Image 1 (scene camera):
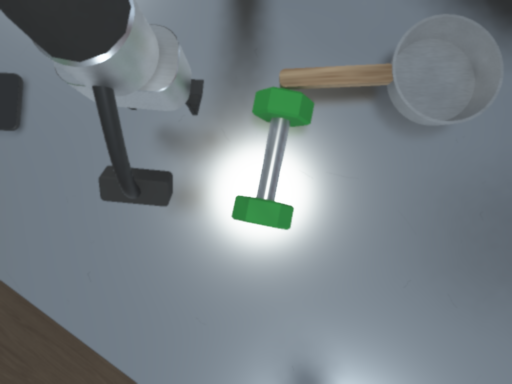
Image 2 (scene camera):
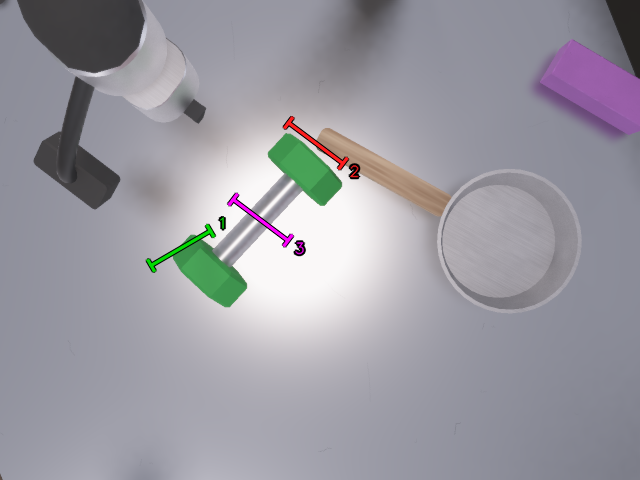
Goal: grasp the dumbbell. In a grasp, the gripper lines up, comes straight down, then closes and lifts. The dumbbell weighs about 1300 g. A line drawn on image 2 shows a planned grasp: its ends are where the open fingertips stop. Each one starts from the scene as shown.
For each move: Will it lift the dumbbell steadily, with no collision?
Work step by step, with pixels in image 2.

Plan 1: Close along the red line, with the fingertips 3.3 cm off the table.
Open fingertips: [288, 122] and [342, 163]
Way in: a finger hits the pan at [345, 159].
Answer: No.

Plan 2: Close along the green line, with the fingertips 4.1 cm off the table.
Open fingertips: [151, 265] and [210, 230]
Way in: clear.
The fingers overlap it by 1.0 cm from their tips.
They meet a corner or a slope.
That's too steep for friction to hold.
Answer: No.
